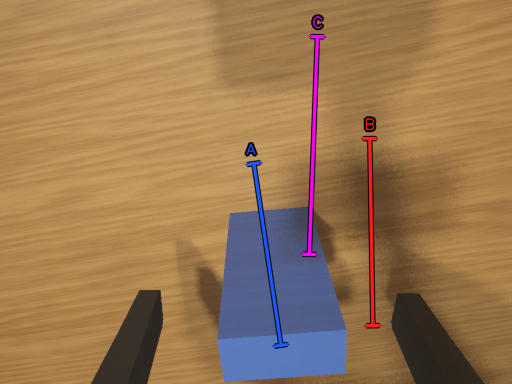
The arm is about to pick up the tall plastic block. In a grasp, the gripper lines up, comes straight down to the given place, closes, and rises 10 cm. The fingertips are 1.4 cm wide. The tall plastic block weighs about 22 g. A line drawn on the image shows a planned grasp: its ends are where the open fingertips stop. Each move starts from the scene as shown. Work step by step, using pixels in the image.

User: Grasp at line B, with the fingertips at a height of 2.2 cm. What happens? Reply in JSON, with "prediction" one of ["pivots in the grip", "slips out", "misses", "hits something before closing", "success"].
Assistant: Open fingertips: (369, 138) and (372, 325)
Way in: clear.
Between the pads: nothing. They close 1.0 cm to the side of it.
Answer: {"prediction": "misses"}

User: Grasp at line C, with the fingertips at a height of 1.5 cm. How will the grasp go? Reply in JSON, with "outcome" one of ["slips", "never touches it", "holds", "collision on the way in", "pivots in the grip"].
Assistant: Open fingertips: (317, 36) and (309, 254)
Way in: a finger hits the tall plastic block at (345, 370).
Answer: {"outcome": "collision on the way in"}
